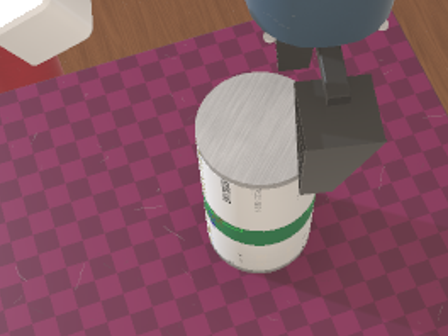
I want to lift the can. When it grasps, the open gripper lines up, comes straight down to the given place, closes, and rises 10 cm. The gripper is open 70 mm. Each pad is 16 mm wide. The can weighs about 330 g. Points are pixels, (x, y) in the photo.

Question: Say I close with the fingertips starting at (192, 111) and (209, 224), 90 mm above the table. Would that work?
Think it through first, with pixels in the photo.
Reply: Way in: clear.
The fingers overlap it by 32 mm from their tips.
They meet a corner or a slope.
That's too steep for friction to hold.
Answer: No
